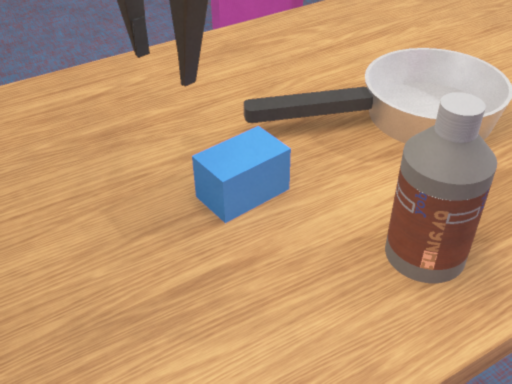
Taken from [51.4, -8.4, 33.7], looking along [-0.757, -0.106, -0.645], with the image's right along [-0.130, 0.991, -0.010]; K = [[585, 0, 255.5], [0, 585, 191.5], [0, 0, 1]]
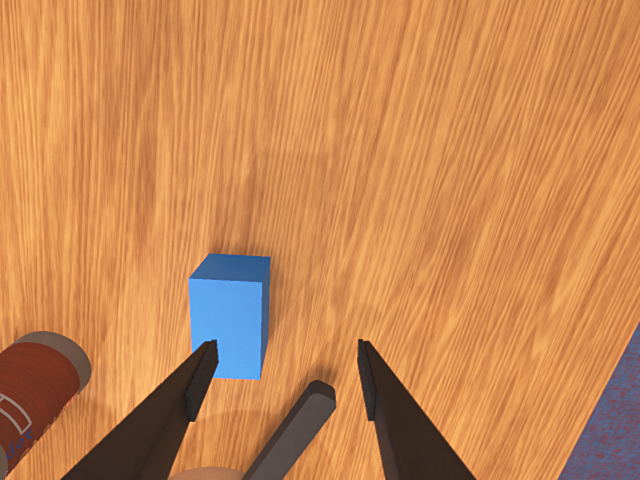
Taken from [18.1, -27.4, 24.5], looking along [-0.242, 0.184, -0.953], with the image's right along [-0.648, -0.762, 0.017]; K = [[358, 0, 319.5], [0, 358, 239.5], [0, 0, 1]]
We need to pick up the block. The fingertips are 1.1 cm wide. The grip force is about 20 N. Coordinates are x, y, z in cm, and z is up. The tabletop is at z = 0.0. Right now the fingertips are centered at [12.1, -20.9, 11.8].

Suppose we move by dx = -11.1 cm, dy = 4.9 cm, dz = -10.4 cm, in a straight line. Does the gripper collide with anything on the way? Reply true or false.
true
